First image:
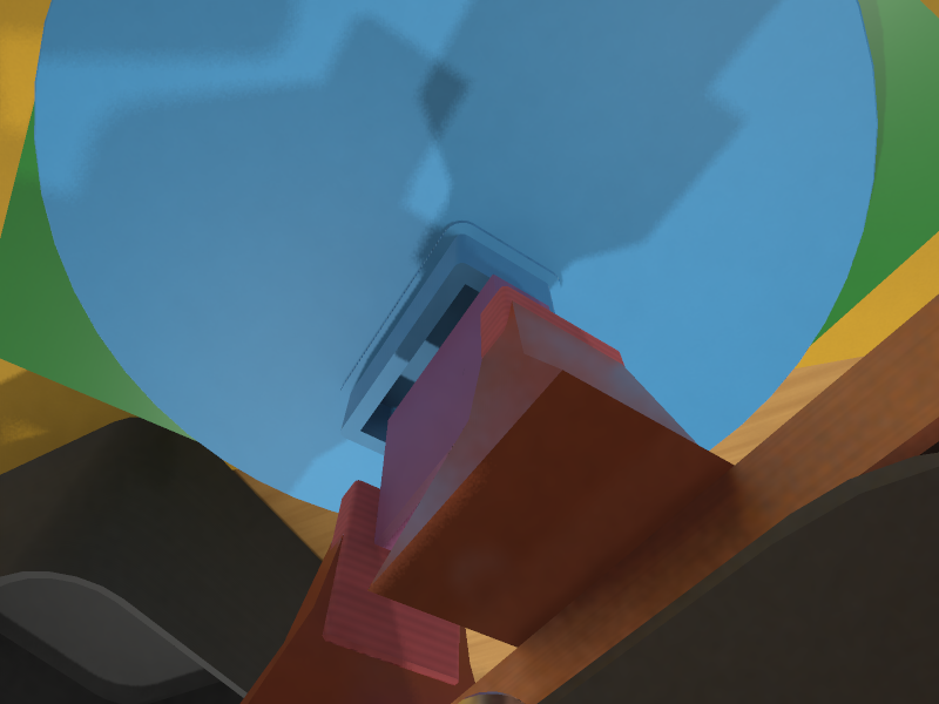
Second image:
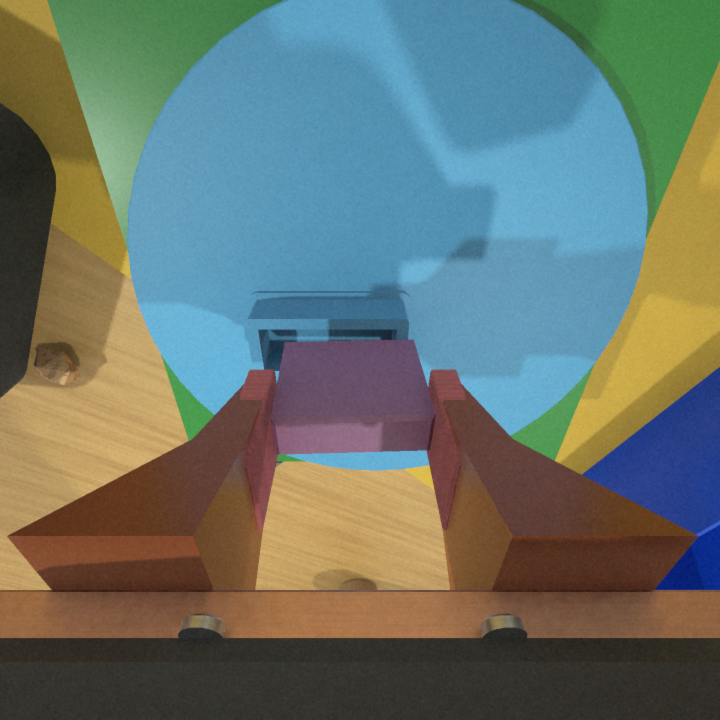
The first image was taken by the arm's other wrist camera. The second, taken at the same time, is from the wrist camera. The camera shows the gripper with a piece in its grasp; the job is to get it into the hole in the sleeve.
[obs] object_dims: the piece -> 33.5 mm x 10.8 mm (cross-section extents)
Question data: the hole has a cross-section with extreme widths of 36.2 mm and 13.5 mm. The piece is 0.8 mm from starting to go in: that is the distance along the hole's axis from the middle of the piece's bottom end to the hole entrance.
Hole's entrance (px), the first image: (442, 380)
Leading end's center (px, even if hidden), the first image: (464, 362)
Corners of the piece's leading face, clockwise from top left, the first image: (494, 278), (539, 304), (438, 434), (396, 414)
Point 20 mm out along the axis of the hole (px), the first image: (437, 459)
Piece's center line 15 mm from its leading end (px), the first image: (467, 417)
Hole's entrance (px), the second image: (328, 350)
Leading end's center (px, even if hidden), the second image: (349, 355)
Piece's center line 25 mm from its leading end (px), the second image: (353, 421)
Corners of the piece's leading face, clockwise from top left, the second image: (289, 343), (409, 340), (406, 367), (292, 369)
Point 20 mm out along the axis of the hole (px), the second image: (323, 399)
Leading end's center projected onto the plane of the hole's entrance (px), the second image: (349, 353)
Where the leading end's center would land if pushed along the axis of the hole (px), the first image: (464, 360)

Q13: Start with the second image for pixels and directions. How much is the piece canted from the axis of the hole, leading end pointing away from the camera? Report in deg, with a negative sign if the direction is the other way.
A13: -1

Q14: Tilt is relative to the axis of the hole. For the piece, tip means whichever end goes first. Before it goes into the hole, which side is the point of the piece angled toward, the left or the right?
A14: It's angled toward the left.

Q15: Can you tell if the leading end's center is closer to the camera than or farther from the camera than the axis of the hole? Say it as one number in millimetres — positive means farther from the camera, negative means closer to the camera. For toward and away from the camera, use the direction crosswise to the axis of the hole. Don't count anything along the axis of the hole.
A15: 1

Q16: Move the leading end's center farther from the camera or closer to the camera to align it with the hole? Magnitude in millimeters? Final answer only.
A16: Closer, 1 mm

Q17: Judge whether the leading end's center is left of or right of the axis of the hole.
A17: Right

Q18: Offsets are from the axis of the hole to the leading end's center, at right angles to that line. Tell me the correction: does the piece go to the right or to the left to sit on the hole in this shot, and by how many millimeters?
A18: To the left, 6 millimeters
